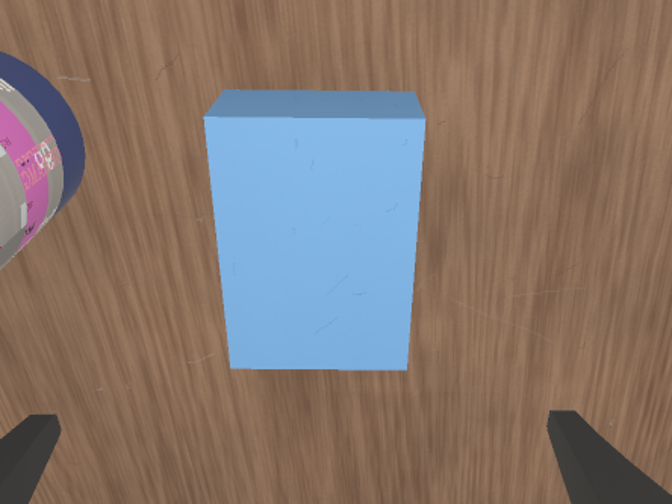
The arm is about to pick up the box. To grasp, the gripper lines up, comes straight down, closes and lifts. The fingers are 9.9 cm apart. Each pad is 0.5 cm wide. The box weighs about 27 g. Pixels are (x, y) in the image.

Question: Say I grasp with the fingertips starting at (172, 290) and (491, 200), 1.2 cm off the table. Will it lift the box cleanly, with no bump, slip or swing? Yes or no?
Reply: Yes
